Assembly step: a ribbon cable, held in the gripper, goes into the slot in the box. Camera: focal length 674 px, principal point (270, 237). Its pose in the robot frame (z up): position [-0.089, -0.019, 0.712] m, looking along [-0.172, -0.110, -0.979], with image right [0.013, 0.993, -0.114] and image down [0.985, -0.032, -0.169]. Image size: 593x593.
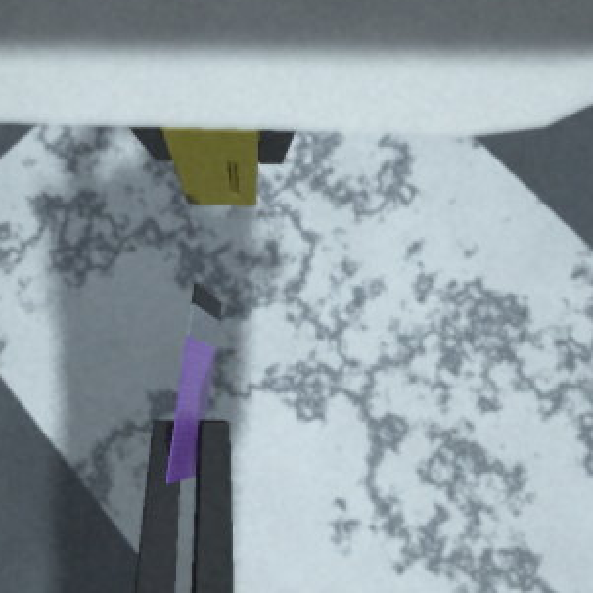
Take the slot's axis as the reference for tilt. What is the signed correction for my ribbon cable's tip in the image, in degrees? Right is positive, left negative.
-6°
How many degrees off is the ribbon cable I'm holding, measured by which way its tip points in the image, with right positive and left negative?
6°
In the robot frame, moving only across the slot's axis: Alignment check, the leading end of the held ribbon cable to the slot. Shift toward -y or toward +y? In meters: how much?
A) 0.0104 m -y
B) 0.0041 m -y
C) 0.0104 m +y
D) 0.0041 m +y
D
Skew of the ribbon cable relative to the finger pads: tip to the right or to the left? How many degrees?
Right, 6°
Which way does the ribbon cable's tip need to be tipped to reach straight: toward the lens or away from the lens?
Toward the lens, by 2°.
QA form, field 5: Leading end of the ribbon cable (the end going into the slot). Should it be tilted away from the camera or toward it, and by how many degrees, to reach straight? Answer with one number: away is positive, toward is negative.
-2°
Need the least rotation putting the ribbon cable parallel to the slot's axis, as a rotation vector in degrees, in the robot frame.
[0, 3, 5]
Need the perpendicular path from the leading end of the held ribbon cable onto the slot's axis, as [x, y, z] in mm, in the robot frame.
[0.1, 4.1, -0.5]
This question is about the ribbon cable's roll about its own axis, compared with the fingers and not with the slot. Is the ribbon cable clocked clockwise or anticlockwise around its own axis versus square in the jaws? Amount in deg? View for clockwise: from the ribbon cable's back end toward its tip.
Anticlockwise, 20°
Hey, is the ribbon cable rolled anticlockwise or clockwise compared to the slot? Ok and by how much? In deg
Anticlockwise, 10°
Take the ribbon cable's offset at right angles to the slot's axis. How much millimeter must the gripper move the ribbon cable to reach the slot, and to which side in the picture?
4.2 mm to the right
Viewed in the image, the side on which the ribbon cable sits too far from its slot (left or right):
Left
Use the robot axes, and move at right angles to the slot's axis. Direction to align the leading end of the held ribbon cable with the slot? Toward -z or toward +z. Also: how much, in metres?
-z, 0.0005 m
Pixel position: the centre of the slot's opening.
(233, 179)
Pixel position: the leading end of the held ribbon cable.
(209, 293)
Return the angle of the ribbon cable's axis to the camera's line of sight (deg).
81°
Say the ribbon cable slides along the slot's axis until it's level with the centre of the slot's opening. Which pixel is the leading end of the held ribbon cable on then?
(213, 179)
